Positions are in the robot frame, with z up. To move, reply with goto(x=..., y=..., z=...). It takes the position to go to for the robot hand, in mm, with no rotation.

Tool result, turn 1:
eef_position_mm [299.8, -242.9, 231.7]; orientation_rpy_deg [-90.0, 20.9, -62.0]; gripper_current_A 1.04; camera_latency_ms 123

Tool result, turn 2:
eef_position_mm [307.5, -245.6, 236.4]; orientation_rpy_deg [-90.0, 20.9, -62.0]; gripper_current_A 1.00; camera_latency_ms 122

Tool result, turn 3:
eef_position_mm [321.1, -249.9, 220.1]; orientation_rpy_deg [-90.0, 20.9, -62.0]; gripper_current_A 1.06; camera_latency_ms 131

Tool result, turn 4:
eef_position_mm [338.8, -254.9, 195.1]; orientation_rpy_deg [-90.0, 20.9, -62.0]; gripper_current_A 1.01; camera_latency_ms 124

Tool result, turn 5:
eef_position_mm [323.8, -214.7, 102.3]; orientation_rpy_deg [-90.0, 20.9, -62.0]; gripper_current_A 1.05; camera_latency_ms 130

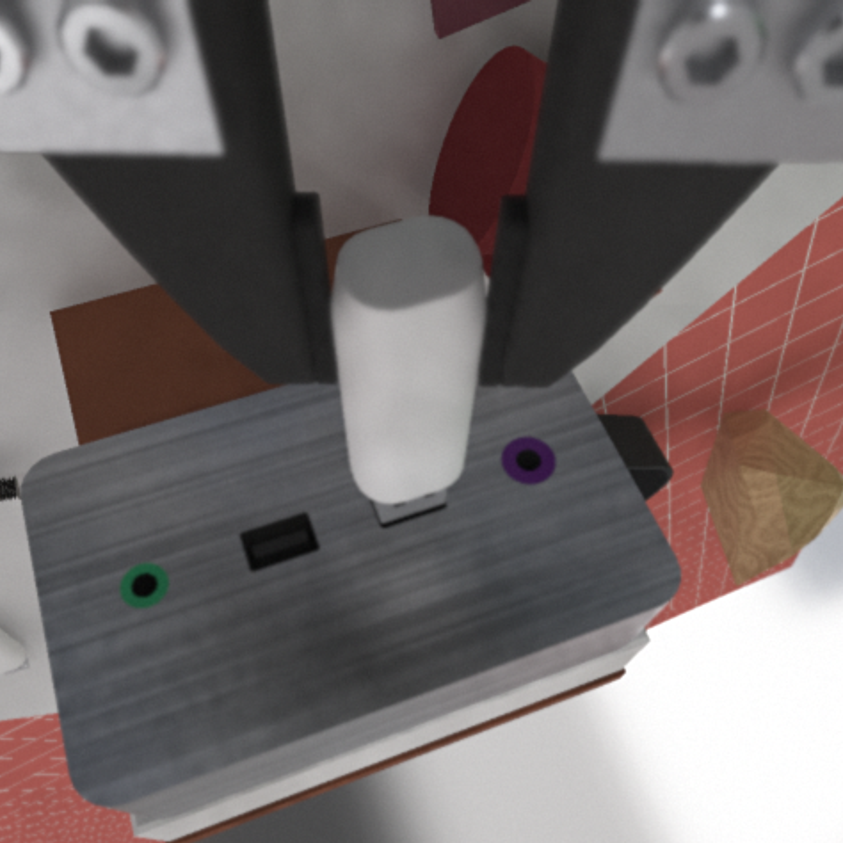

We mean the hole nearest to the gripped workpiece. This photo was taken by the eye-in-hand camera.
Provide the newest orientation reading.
[-90.0, 20.9, -62.0]
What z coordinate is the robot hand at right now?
102.3
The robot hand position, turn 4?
[338.8, -254.9, 195.1]
